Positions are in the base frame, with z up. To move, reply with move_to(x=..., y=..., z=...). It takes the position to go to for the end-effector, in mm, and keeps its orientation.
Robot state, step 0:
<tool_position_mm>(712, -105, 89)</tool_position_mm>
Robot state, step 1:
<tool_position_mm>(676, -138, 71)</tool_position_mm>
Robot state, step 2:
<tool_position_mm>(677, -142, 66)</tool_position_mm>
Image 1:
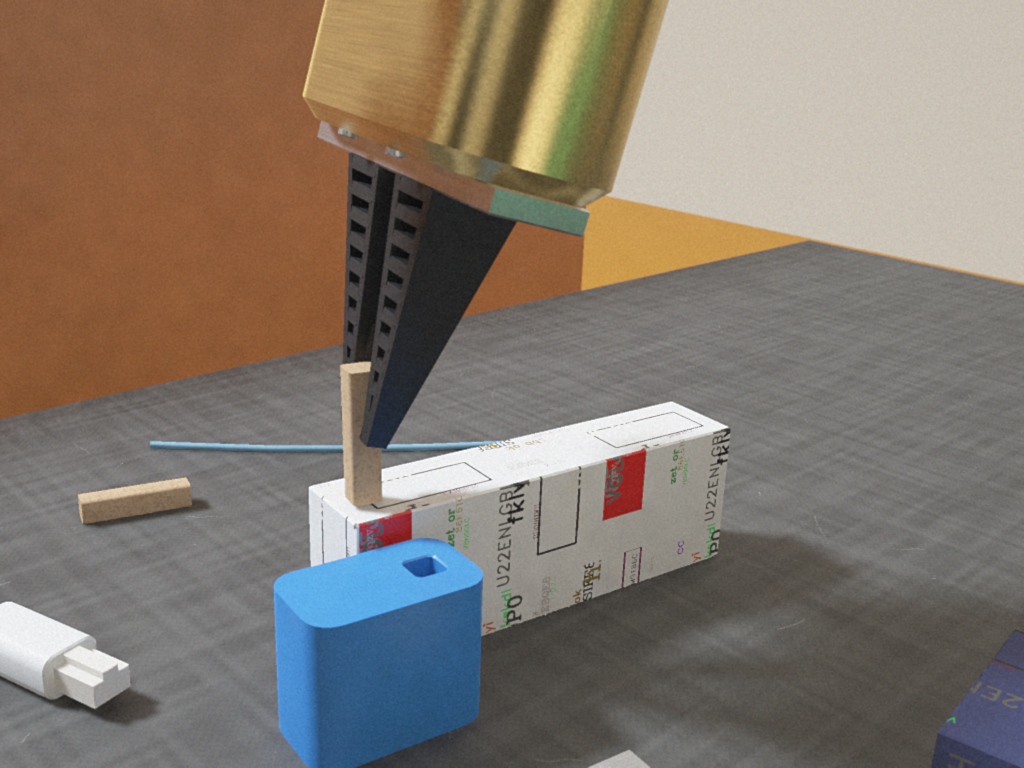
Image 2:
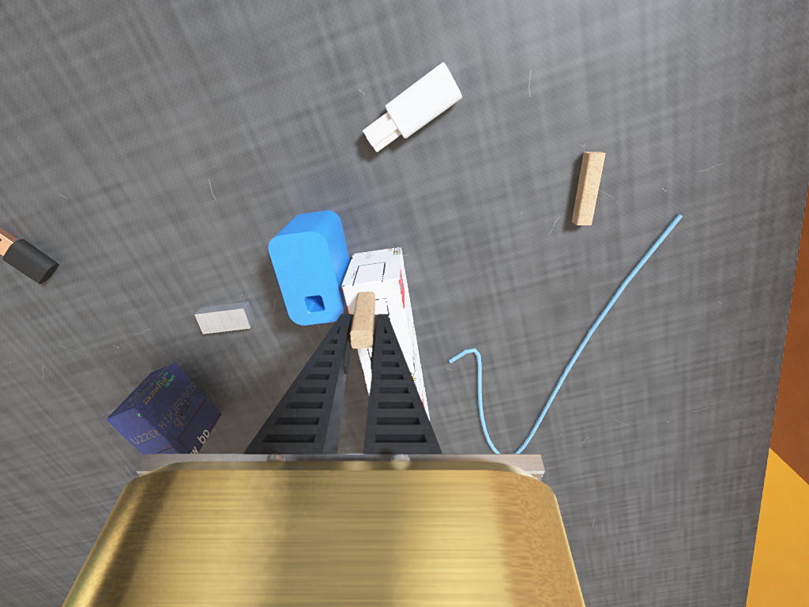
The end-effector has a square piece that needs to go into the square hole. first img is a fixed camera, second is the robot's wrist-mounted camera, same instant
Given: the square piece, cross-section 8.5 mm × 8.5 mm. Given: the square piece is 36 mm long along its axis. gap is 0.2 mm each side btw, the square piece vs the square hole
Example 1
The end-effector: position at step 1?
(676, -138, 71)
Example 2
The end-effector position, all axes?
(677, -142, 66)
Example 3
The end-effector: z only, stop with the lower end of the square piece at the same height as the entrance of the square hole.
move_to(x=677, y=-142, z=58)
